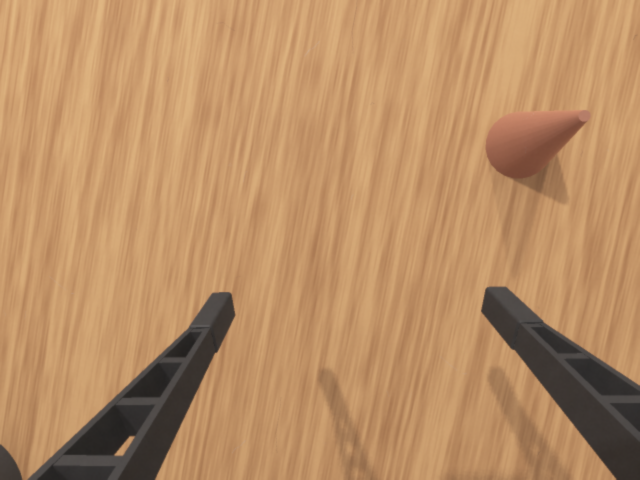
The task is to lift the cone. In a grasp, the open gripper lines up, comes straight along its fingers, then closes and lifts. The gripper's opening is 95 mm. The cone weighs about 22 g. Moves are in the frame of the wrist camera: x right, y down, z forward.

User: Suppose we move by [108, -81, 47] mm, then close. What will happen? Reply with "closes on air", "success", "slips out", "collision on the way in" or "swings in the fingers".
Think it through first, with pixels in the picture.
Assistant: Open fingertips: [453, 139] and [632, 132]
Their height above the table: 25 mm
Way in: clear.
The fingers overlap it by 18 mm from their tips.
Width at the pads: 21 mm
Once gripped, the pads press on it about 25° from head-on.
Weight: about 22 g
Center of mass: [534, 138]
The pads can hold that.
Answer: success
